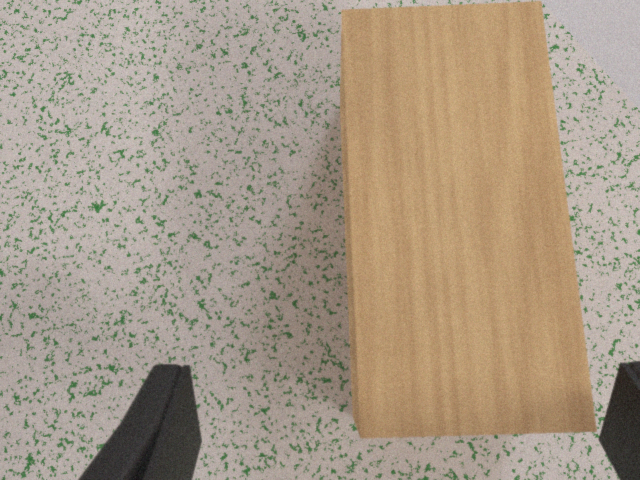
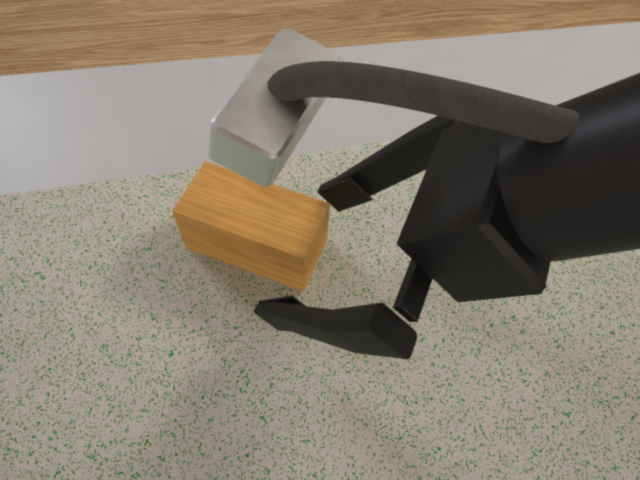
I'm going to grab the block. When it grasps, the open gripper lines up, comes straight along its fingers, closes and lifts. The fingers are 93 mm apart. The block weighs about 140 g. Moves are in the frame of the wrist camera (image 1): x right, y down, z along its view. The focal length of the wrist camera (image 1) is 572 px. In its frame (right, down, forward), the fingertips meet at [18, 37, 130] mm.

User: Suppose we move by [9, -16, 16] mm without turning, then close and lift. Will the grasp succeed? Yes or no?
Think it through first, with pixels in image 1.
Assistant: Open fingertips: [243, 324] and [610, 321]
Their height above the table: 26 mm
Way in: clear.
The fingers overlap it by 35 mm from their tips.
Width at the pads: 48 mm
Once gripped, the pads press on it head-on.
Weight: about 140 g
Center of mass: [438, 228]
The pads can hold that.
Answer: Yes

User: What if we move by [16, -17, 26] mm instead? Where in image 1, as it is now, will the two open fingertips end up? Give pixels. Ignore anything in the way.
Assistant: [276, 314] and [619, 311]

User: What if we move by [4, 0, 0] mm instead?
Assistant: [215, 403] and [626, 401]
